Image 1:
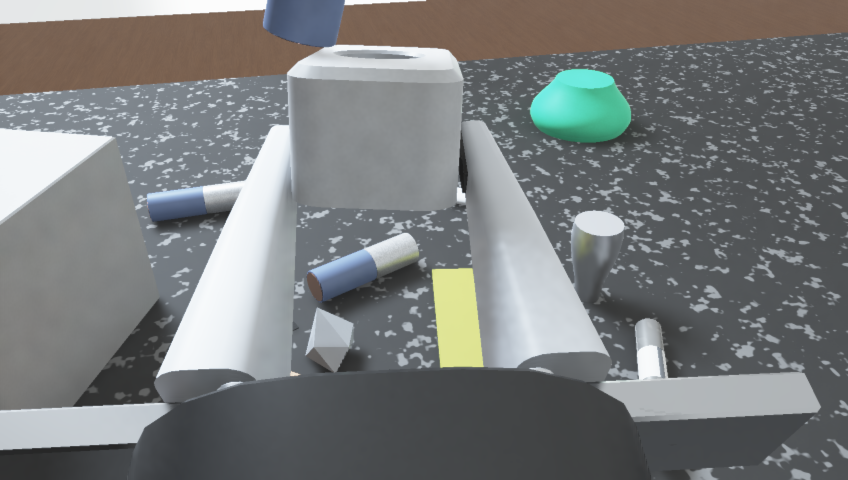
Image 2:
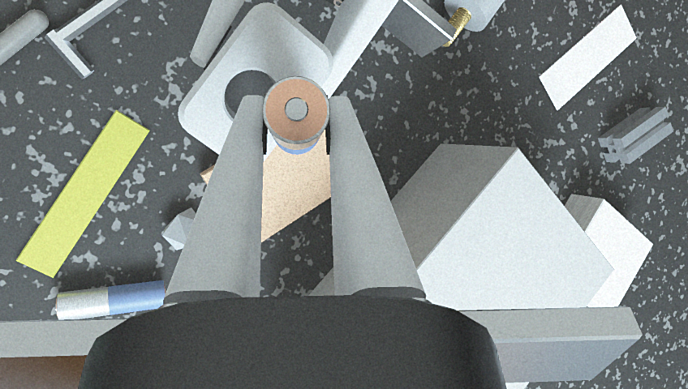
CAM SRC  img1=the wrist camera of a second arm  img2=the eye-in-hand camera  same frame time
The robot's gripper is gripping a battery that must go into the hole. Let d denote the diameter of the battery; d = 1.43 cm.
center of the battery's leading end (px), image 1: [299, 36]
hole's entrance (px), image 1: [379, 54]
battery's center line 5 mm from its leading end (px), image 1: [304, 10]
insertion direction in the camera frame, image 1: [-0.03, 0.93, 0.36]
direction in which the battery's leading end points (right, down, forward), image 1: [-0.28, 0.85, 0.45]
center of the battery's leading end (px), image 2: [296, 131]
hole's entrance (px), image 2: [253, 99]
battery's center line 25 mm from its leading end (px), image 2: [296, 122]
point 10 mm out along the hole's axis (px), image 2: [255, 102]
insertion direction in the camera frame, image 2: [-0.21, -0.27, 0.94]
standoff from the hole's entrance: 2.9 mm
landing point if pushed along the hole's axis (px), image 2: [295, 129]
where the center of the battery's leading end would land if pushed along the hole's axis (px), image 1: [300, 51]
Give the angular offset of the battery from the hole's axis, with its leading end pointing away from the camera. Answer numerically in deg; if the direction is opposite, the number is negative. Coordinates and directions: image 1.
8.4
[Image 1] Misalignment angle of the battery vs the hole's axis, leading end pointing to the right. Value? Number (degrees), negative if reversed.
-13.3
